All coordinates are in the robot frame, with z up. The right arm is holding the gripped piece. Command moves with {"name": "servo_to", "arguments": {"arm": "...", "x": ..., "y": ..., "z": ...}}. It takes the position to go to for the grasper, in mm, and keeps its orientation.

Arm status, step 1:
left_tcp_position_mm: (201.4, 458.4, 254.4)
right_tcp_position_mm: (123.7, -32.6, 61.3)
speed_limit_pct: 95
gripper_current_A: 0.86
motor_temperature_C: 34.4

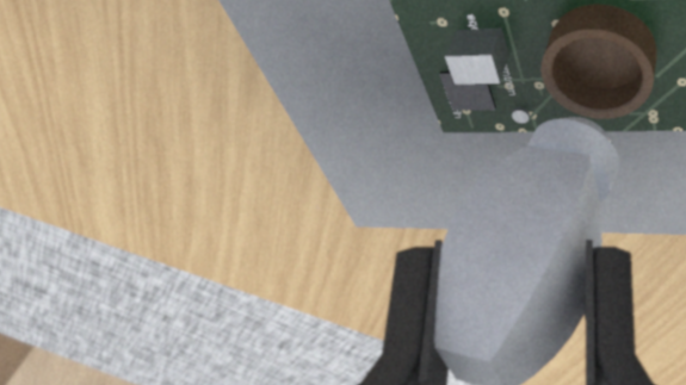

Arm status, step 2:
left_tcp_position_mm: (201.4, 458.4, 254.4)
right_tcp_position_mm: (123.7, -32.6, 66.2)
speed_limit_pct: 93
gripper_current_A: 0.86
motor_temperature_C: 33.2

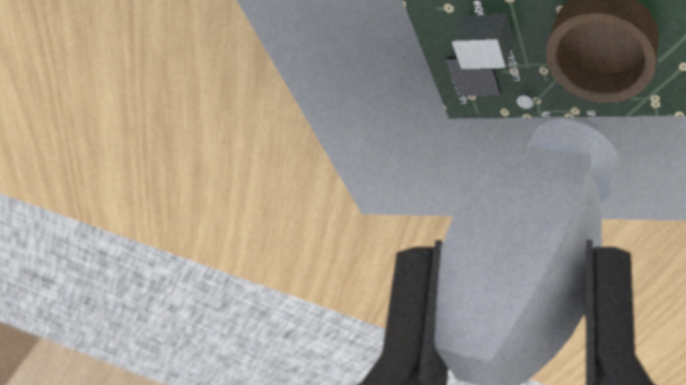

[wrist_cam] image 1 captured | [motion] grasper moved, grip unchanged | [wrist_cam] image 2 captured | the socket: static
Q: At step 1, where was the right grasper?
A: (123.7, -32.6, 61.3)

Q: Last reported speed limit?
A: 93%

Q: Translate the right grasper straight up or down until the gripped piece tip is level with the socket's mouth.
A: {"name": "servo_to", "arguments": {"arm": "right", "x": 123.7, "y": -32.6, "z": 50.0}}

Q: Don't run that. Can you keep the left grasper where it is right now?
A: {"name": "servo_to", "arguments": {"arm": "left", "x": 201.4, "y": 458.4, "z": 254.4}}
